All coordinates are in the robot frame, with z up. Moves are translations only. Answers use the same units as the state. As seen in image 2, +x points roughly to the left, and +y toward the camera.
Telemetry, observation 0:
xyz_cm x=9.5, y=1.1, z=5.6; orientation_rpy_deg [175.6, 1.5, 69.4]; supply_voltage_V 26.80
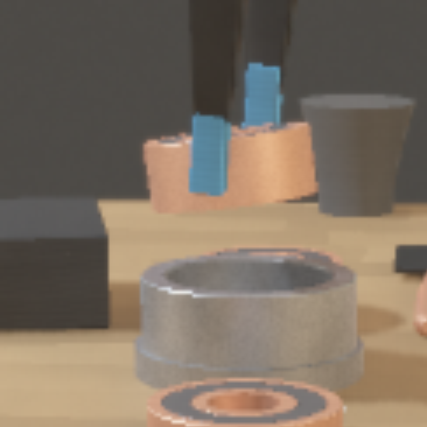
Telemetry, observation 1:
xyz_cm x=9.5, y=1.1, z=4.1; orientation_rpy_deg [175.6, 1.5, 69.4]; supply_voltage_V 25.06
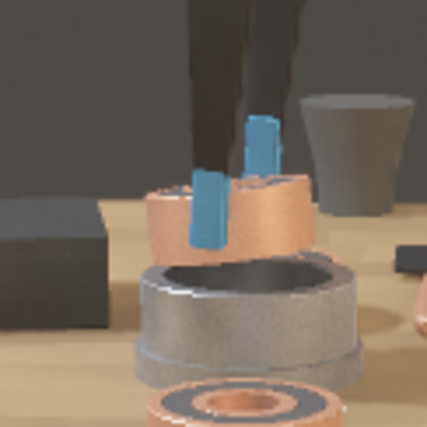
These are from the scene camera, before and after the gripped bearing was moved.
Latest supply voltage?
25.06 V
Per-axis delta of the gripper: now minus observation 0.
x=0.0, y=0.0, z=-1.5
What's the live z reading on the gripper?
4.1
